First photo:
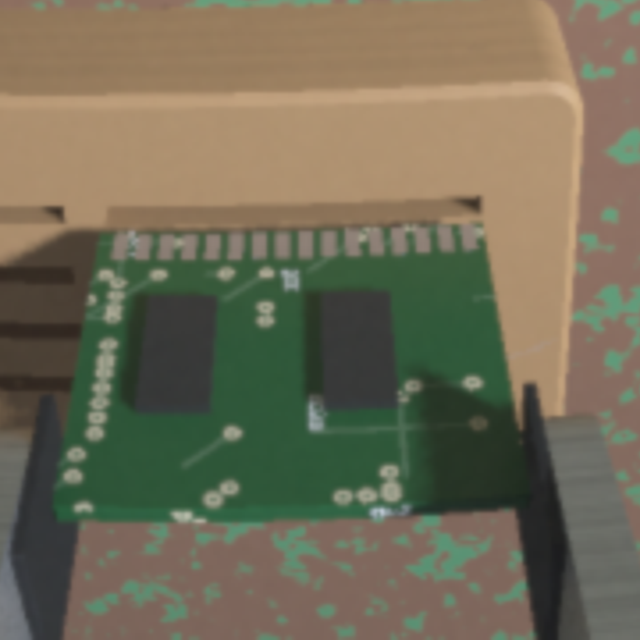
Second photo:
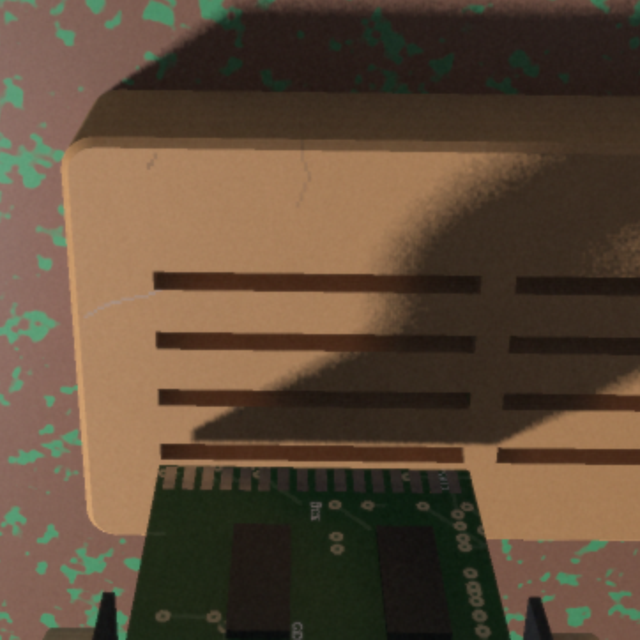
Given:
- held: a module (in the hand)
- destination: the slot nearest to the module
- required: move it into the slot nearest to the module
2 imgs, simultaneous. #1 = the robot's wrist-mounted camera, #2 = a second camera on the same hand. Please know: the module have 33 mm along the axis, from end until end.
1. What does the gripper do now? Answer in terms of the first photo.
It's lined up and straight, so push it straight in.
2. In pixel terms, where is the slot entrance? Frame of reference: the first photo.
[292, 213]
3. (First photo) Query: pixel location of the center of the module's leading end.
[291, 236]
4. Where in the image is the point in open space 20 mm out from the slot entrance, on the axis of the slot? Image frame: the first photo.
[290, 364]
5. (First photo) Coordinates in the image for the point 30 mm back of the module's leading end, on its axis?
[291, 486]
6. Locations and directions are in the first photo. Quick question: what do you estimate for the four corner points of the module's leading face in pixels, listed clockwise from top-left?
[100, 232], [482, 220], [482, 235], [102, 246]
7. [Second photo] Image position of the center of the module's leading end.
[314, 472]
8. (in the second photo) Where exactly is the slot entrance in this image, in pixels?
[312, 453]
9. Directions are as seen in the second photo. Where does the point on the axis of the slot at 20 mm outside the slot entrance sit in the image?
[317, 591]
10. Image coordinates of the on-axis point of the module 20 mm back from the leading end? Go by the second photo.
[317, 619]
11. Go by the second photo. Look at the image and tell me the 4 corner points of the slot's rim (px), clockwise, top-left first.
[159, 443], [465, 447], [464, 463], [160, 459]
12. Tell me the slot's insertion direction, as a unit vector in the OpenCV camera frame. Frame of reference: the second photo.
[0.00, -0.37, 0.93]
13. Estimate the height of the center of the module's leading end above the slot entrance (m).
0.0033 m
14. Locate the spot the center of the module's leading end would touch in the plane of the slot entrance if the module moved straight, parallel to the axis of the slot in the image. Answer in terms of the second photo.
[313, 452]
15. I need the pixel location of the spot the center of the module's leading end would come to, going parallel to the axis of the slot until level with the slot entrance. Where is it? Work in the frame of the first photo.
[291, 214]
